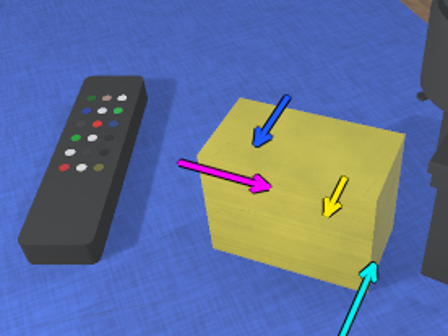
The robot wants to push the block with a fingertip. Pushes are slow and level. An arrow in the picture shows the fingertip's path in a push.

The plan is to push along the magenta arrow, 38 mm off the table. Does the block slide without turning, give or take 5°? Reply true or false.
true

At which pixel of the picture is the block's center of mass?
(303, 194)

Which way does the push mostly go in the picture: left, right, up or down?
right

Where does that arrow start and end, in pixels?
From (180, 162) to (267, 186)
